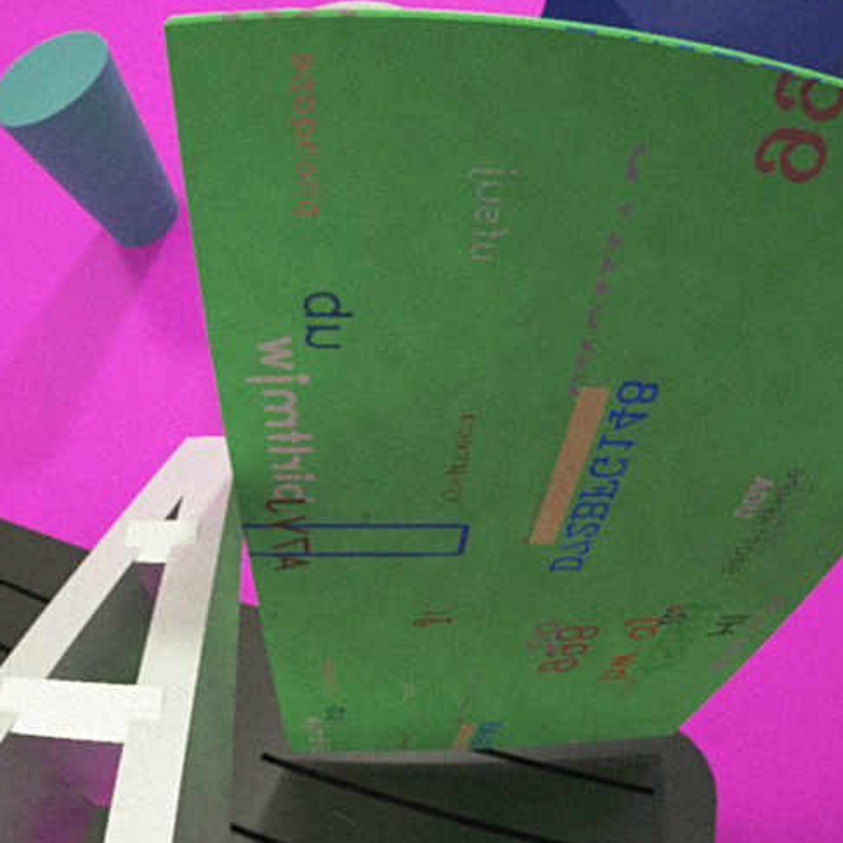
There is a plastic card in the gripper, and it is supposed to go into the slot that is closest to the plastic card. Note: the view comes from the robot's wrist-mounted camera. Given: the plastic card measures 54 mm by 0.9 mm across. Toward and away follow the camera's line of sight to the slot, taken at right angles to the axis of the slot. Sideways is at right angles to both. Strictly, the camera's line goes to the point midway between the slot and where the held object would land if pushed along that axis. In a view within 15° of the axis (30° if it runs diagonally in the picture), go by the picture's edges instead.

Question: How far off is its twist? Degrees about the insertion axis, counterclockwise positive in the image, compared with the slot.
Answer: +20
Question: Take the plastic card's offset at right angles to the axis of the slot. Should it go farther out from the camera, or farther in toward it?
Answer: Farther out from the camera, 0.9 mm.
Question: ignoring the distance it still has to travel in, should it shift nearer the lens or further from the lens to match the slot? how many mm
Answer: further from the lens, 0.9 mm
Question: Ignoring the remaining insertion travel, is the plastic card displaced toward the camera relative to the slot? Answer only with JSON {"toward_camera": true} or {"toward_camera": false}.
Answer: {"toward_camera": true}
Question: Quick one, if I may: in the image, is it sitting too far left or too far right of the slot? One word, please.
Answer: right
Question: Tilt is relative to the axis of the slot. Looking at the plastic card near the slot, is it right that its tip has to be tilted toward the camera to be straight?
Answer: Yes
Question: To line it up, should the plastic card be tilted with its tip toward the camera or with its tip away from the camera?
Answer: Tilt it 10° with its tip toward the camera.
